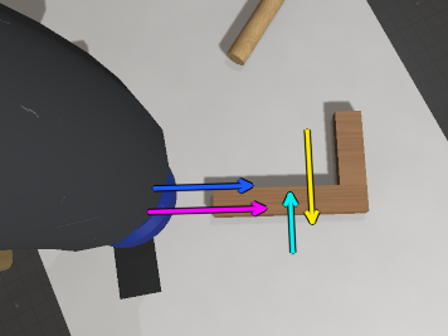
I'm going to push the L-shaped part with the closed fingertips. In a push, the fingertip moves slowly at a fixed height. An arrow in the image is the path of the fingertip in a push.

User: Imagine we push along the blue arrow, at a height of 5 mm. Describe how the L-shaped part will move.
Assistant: It slides along with almost no turn.
